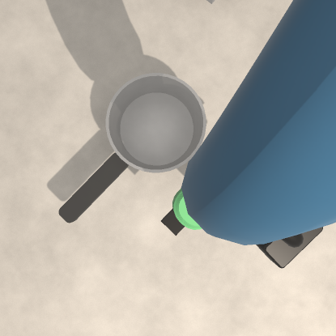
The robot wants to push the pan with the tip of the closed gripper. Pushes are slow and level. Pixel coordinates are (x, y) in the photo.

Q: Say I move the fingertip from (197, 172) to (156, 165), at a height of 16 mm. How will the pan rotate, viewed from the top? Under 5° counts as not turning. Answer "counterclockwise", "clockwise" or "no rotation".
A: clockwise
